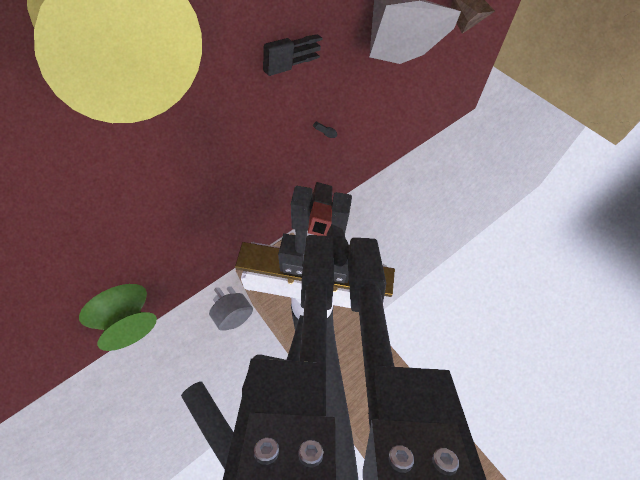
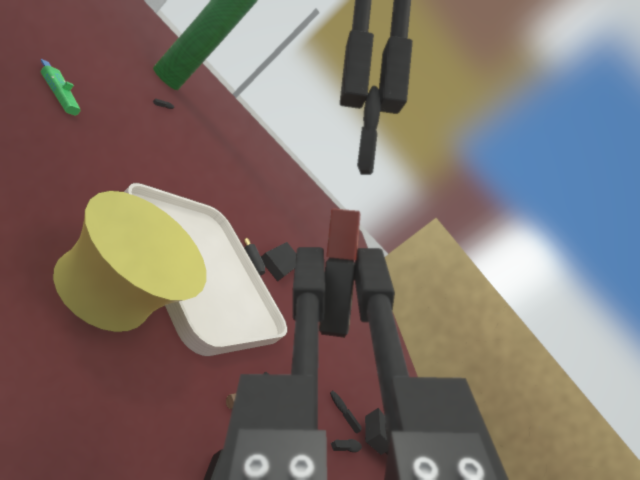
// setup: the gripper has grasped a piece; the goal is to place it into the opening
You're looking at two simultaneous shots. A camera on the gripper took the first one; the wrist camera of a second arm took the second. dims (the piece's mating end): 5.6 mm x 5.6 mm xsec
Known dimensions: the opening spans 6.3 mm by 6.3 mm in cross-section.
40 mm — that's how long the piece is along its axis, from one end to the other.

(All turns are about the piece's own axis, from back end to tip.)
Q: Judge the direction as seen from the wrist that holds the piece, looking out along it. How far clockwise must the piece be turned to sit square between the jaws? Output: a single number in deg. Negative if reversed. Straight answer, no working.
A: -23

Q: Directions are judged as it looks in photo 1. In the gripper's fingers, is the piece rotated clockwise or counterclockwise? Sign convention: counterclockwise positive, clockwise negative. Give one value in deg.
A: -23

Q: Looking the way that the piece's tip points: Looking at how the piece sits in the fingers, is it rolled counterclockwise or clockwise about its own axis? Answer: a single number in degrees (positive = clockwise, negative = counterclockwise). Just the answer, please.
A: +23
